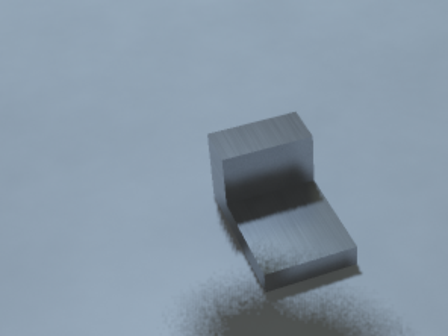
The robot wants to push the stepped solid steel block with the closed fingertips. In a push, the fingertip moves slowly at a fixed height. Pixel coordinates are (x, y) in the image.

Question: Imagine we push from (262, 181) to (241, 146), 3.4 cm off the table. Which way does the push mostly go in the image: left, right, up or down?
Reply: up

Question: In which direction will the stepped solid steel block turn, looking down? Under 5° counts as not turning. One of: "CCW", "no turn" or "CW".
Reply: CW
